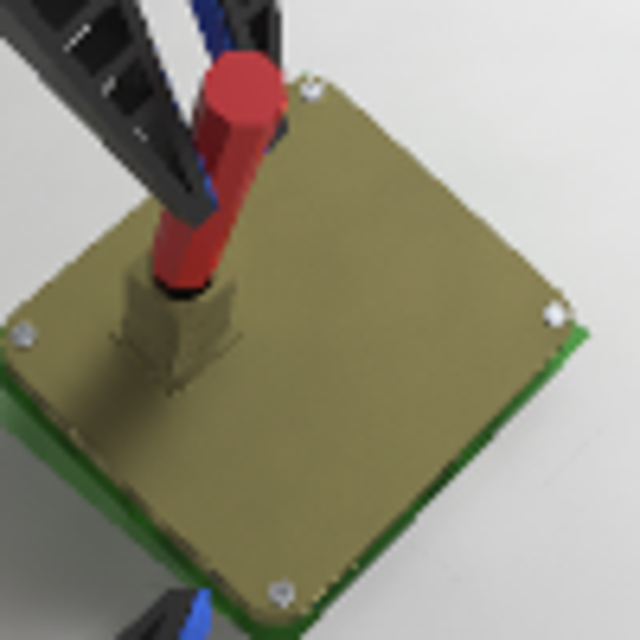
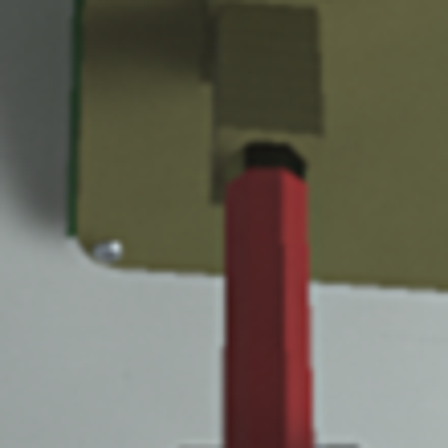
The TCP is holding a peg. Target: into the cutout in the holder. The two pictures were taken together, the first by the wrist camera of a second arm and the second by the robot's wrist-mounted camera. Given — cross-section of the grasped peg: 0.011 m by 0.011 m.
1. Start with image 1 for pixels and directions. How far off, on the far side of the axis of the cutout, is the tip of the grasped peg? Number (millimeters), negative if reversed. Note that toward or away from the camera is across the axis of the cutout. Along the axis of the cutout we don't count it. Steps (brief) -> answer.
Image 1: tip at (183,258), cutout at (182,270)
Image 2: tip at (266,195), cutout at (265,171)
Let g be the gap along the axis, d the offset away from image 1's camera, and s the offset to the right in image 1
s ≈ 0.0 mm
In image 1 it looks 2.1 mm out along the axis: 0.41 g + 0.91 d = 2.1
In image 2 it looks 3.3 mm out along the axis: 0.68 g - 0.4 d + 0.61 s = 3.3
Solving: g = 4.9 mm, d = 0.1 mm
Final answer: 0.1
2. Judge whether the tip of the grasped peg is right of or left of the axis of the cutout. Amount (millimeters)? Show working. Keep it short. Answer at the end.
Tip at (183,258), cutout at (182,270)
Gap along the axis ≈ 5.0 mm
Pushed straight in, it lands at (182,270)
Its miss has a component of 0.3 px left
Scale that way ≈ 5.6 px/mm
Offset = 0.3 / 5.6 = 0.1 mm
Final answer: Left, 0.1 mm
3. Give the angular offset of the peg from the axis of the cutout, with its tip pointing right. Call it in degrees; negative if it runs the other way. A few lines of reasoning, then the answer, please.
Tip at (183,258)
50 mm back along its center line: (227,136)
If it were straight, that would be at (201,116)
The difference has a component of 28.2 px right
At about 6.91 px/mm, that's 28.2 / 6.91 = 4.1 mm
Its rear end leans asin(4.1 / 50) = 5° that way, so its tip points left
Final answer: -5
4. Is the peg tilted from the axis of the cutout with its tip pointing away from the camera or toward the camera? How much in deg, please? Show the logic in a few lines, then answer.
If it were straight, the peg would be seen about 24° from end-on
It's seen about 22° from end-on
Its rear end leans 24 - 22 = 2° toward the camera, so its tip points away from the camera
Final answer: Away, 2°
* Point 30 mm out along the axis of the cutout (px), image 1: (191,194)
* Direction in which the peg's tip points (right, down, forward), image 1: [-0.33, 0.31, 0.89]
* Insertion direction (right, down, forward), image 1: [-0.25, 0.37, 0.89]
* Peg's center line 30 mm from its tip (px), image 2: (267,380)
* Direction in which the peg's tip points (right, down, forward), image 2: [0.00, -0.75, 0.66]
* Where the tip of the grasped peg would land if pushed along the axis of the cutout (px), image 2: (265,170)
